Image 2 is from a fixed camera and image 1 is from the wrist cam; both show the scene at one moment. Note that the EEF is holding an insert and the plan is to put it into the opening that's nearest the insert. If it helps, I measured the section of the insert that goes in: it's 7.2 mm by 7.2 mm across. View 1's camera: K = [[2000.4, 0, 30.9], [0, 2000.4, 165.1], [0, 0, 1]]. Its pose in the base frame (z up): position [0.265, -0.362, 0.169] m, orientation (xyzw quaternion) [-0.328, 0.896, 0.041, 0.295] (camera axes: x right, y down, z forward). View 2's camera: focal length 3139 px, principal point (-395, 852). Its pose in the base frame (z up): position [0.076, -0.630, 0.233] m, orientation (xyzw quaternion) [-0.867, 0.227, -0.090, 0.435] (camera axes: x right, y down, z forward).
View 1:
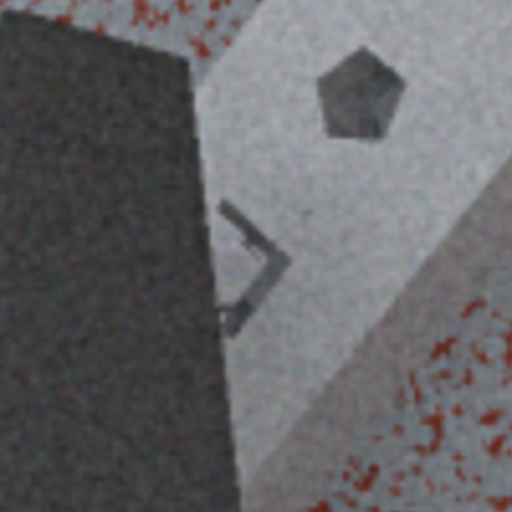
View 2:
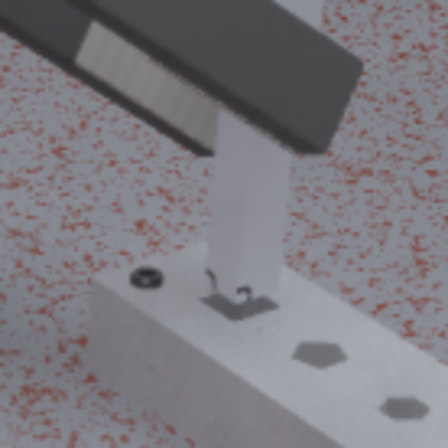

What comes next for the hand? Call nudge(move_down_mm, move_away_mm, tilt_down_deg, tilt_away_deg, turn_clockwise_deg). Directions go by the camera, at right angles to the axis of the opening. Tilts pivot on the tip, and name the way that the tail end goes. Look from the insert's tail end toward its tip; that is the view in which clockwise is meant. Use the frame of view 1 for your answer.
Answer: nudge(0.0, -0.1, 0, 0, 0)

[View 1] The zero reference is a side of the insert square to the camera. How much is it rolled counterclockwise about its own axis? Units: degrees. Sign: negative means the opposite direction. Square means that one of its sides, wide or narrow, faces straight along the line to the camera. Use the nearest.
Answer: -32
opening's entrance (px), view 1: (227, 268)
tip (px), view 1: (212, 265)
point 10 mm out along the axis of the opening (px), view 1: (165, 258)
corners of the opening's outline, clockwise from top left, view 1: (223, 198), (291, 262), (230, 340), (165, 275)
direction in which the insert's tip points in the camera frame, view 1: [0.56, 0.12, 0.82]
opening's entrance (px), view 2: (239, 302)
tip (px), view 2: (241, 287)
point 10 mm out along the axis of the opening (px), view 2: (245, 236)
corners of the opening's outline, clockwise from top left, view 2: (197, 298), (245, 283), (281, 306), (233, 321)
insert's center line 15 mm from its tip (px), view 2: (250, 186)
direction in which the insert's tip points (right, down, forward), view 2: [0.04, 0.80, 0.60]
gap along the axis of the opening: 2.3 mm
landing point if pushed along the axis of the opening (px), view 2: (239, 302)
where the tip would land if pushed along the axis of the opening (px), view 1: (226, 268)

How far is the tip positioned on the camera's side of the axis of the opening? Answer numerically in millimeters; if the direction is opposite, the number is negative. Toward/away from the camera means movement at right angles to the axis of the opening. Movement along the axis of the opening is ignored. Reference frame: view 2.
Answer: 0.0
